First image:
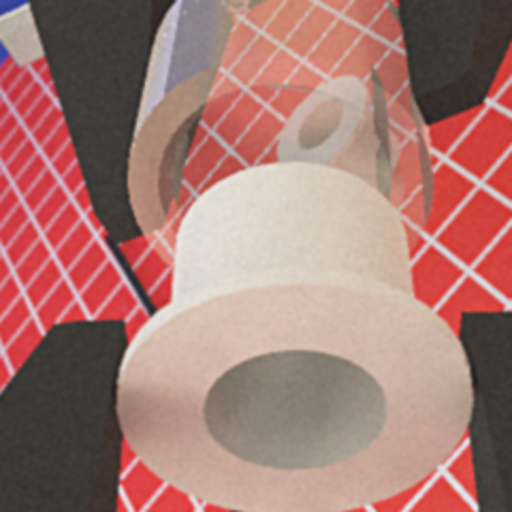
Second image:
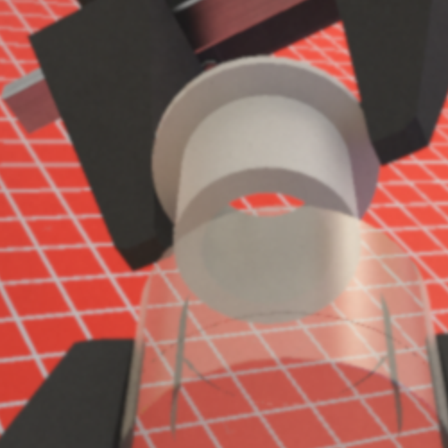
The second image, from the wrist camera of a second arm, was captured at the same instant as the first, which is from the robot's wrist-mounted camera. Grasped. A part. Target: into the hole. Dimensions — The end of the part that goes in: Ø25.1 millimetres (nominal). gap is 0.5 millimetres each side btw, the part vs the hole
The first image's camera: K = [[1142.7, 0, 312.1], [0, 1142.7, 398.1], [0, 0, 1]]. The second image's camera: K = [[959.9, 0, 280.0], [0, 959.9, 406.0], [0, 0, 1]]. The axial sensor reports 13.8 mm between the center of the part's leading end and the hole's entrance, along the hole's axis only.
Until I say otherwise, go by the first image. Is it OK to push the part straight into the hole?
Not yet. Swing the part's back end 2 deg left and 3 deg to the near side, pivoting on its leading end. Move the part 1.5 mm left and 1.7 mm to the far side. Then push it straight in.
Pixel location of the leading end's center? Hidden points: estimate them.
(292, 256)
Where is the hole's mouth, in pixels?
(281, 193)
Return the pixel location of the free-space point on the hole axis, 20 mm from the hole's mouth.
(275, 305)
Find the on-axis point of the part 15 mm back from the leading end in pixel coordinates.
(294, 357)
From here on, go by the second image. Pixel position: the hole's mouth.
(284, 325)
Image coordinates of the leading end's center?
(267, 250)
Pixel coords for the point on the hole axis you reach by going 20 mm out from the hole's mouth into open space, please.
(283, 227)
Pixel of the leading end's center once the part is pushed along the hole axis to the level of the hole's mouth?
(267, 320)
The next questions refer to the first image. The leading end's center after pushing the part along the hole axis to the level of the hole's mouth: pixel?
(294, 181)
